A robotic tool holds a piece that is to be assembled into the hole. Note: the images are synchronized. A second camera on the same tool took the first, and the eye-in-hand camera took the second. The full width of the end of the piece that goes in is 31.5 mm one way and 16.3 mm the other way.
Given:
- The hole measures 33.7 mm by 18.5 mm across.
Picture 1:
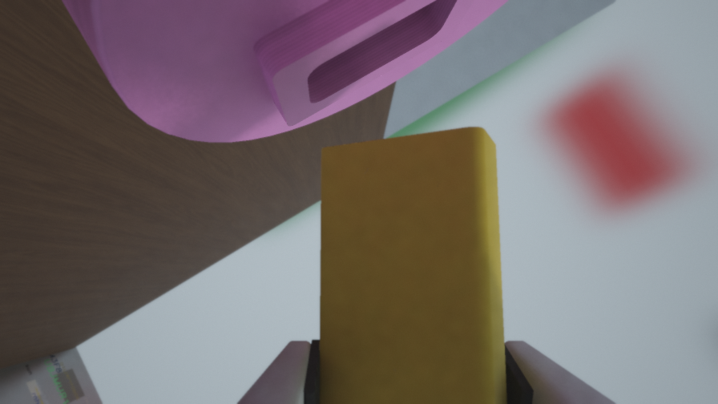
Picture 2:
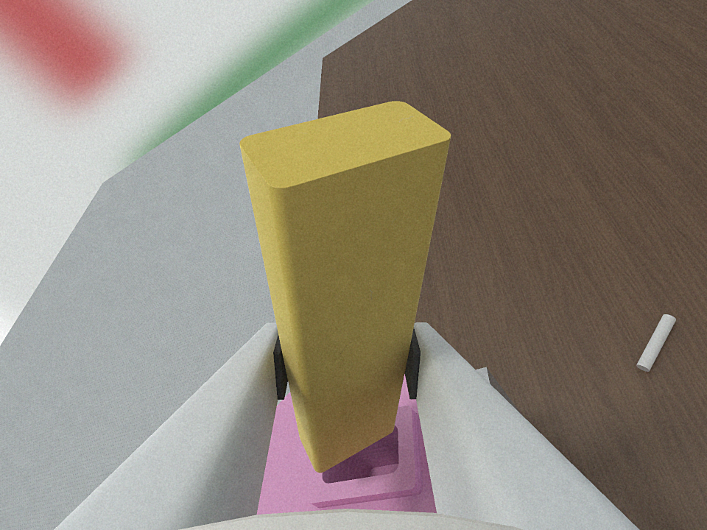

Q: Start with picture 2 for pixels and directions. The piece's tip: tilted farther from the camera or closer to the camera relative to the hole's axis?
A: Farther
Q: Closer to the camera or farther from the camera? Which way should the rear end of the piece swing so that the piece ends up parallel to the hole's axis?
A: Farther
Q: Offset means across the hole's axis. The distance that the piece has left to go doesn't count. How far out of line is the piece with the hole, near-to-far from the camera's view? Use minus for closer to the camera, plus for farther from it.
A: -5.0 mm
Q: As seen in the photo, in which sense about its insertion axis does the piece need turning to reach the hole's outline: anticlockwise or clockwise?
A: clockwise
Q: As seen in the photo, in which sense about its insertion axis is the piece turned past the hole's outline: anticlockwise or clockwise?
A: anticlockwise
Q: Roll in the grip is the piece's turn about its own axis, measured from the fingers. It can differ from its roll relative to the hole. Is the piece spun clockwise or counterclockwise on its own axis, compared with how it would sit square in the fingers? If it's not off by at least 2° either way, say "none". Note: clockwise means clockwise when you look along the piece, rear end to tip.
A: Counterclockwise
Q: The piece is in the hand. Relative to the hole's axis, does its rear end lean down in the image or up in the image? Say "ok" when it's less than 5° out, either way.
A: Up
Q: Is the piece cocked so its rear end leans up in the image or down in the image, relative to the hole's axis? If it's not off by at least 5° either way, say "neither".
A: Up
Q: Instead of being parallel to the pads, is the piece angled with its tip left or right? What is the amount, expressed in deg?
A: 0°
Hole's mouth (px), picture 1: [381, 50]
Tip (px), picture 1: [406, 147]
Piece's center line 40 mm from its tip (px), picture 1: [410, 359]
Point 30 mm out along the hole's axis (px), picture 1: [460, 178]
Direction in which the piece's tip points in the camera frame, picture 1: [0.00, -0.99, 0.12]
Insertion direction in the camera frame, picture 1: [-0.52, -0.85, 0.04]
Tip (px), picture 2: [347, 431]
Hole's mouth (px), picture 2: [359, 453]
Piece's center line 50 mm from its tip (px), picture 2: [347, 355]
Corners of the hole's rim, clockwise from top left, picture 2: [325, 437], [397, 422], [399, 472], [321, 484]
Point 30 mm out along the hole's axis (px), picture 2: [316, 421]
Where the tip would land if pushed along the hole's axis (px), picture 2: [373, 451]
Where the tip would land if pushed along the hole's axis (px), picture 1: [355, 64]
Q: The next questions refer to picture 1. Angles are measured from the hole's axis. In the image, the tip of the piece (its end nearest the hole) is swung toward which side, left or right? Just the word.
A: right
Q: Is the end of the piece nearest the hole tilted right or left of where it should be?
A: right
